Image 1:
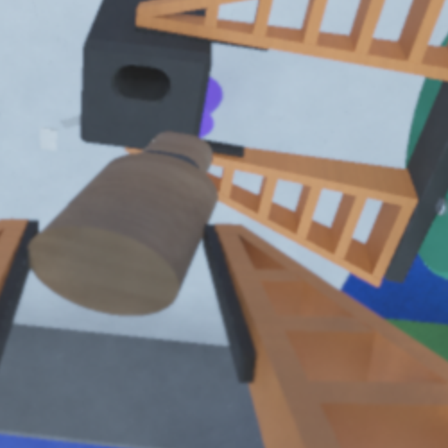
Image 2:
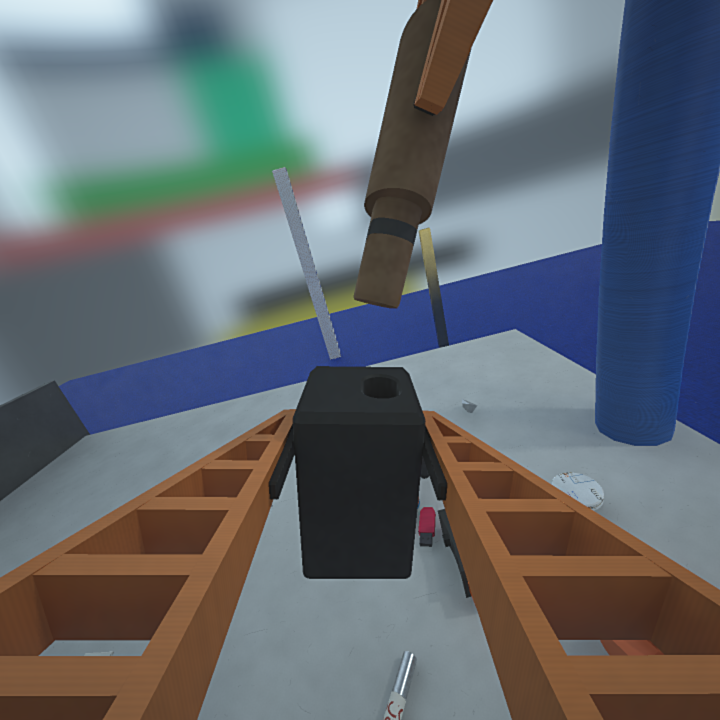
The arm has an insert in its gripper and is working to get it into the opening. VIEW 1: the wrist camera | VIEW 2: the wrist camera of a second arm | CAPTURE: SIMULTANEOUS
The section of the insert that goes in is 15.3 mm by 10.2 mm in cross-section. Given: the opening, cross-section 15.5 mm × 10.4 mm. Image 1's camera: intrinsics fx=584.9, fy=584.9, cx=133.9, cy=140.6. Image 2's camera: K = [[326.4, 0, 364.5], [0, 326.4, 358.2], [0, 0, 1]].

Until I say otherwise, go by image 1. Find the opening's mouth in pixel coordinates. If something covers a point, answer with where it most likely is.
(141,84)
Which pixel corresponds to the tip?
(181,153)
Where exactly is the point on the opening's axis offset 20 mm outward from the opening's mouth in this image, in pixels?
(134,122)
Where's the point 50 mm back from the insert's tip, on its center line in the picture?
(109,258)
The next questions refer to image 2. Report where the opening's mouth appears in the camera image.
(380,385)
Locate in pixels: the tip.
(374,303)
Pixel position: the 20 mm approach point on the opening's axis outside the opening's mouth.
(383,318)
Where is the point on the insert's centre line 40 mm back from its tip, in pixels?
(417,121)
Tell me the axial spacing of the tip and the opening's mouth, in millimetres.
26 mm
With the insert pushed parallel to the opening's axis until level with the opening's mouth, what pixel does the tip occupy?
(372,404)
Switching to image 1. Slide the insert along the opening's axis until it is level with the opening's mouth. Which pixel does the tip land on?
(184,98)
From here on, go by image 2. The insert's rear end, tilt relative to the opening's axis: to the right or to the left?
right
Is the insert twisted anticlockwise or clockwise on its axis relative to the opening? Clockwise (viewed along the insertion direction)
anticlockwise
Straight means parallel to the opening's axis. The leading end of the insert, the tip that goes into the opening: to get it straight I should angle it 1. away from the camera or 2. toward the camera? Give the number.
1
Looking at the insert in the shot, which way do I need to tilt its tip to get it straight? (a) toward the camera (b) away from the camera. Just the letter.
b
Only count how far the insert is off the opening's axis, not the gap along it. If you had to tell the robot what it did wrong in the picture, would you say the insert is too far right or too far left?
I'd say it's too far left.
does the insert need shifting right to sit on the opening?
yes
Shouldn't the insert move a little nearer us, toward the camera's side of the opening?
No
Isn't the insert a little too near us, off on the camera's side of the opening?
Yes
